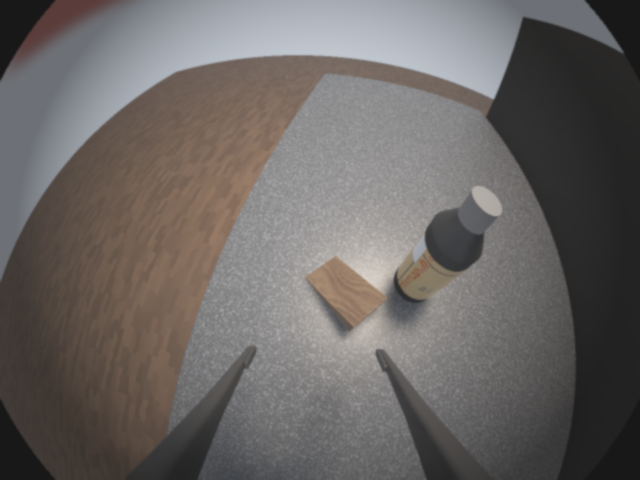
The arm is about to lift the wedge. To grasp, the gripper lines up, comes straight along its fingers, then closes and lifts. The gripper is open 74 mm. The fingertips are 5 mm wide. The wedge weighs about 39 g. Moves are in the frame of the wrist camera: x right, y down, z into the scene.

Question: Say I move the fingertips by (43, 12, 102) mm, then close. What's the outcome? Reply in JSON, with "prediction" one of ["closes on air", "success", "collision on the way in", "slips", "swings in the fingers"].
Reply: {"prediction": "slips"}
